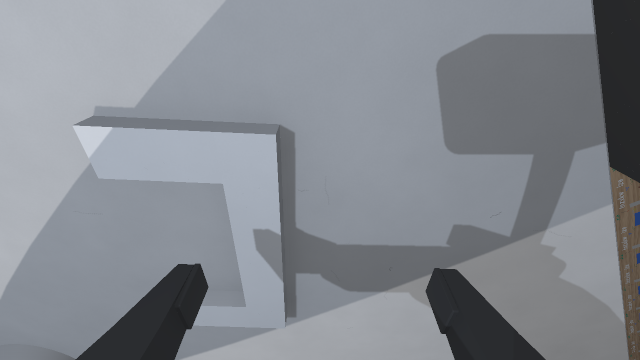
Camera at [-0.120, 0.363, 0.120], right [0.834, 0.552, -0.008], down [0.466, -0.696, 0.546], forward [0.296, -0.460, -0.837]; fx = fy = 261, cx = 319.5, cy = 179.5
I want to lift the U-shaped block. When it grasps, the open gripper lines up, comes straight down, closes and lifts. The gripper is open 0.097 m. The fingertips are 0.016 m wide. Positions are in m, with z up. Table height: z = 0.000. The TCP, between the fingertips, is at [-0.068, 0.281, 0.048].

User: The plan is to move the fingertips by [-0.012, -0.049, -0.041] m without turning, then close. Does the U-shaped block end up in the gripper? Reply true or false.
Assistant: true

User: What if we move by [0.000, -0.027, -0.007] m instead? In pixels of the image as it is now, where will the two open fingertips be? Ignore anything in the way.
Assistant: [192, 290] and [384, 294]

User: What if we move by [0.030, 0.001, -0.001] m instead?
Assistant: [267, 295] and [475, 299]
